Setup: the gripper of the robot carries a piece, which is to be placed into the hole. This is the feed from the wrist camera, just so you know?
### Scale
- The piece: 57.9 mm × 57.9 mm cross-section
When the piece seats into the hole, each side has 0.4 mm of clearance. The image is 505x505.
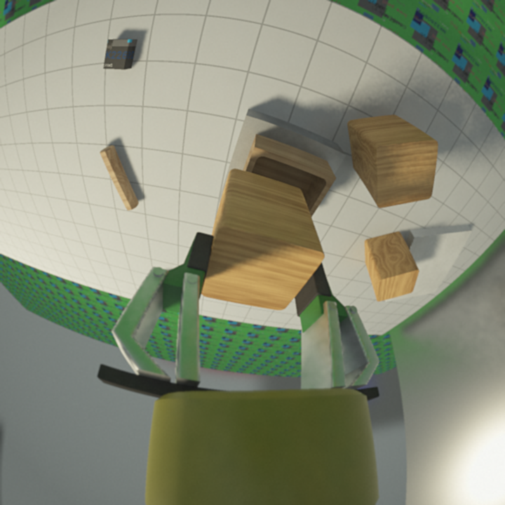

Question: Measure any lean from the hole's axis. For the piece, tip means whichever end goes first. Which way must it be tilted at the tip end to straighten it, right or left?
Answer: right
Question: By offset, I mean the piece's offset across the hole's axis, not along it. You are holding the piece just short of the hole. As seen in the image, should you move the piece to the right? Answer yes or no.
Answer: Yes
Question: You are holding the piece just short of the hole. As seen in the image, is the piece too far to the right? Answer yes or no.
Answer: No
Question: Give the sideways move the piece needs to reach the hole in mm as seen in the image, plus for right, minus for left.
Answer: +19.9 mm
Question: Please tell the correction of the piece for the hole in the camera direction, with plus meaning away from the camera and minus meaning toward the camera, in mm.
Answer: -4.9 mm
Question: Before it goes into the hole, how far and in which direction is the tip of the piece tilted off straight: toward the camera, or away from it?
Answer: 4.2° away from the camera
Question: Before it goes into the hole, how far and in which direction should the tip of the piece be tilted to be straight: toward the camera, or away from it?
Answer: 4.2° toward the camera
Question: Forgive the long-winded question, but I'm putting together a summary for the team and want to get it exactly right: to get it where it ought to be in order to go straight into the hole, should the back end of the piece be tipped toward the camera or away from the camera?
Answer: Away
